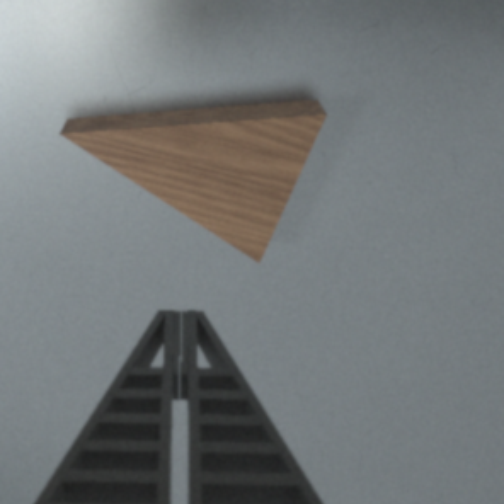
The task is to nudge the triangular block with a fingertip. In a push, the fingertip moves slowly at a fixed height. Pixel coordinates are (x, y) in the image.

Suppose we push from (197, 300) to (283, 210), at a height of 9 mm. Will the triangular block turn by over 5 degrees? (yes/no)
yes
